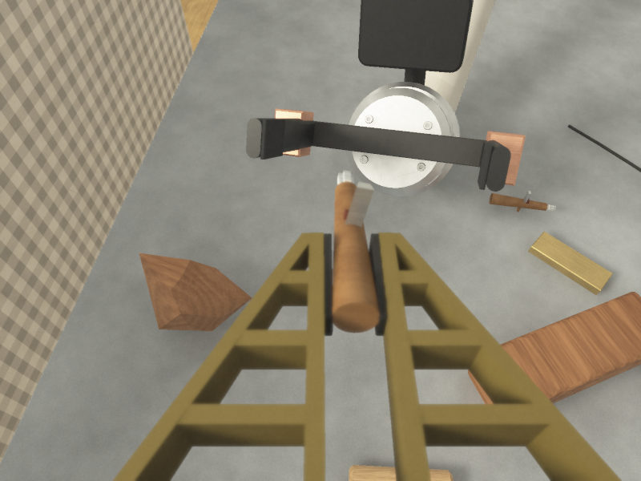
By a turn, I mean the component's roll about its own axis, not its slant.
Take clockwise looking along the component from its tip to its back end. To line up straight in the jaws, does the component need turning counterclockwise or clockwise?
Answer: Clockwise
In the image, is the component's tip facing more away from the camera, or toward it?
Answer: Away
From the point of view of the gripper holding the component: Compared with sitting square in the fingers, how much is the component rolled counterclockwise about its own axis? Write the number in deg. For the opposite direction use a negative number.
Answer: -12
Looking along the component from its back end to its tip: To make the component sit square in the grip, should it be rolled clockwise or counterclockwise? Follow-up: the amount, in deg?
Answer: Counterclockwise, 12°
